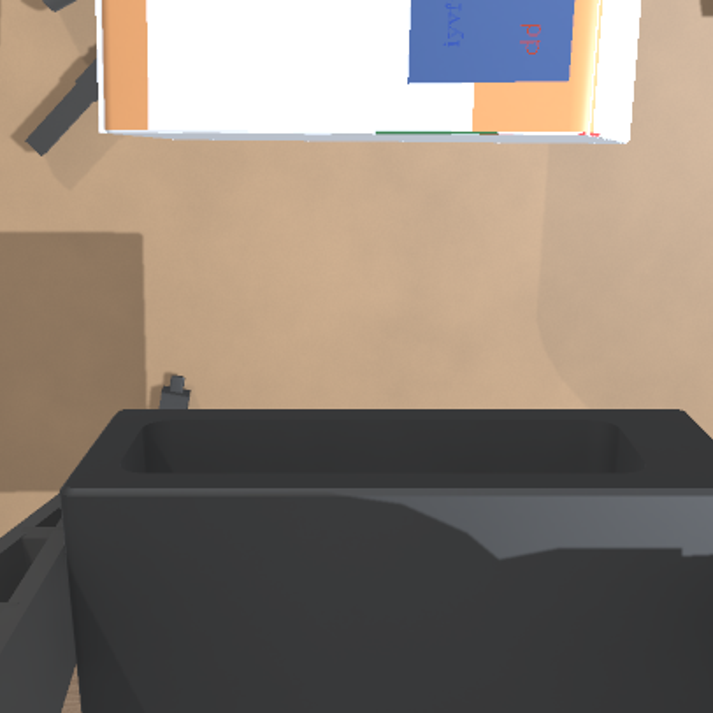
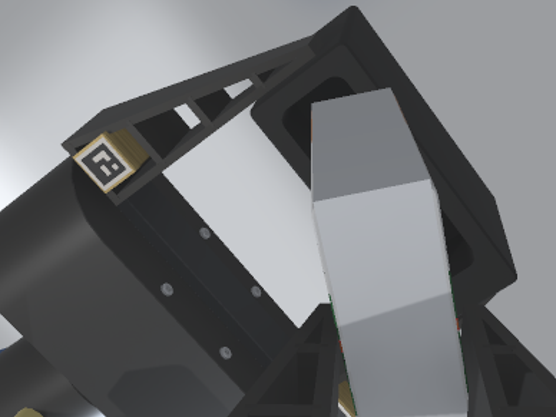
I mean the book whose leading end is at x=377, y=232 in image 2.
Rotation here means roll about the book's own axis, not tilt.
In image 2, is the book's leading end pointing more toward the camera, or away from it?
away
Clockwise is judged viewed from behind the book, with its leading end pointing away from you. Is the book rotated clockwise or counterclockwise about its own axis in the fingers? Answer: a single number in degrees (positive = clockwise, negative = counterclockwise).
-11
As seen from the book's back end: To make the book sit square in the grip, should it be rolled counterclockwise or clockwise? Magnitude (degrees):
11° clockwise
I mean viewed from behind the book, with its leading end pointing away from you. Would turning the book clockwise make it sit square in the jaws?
yes
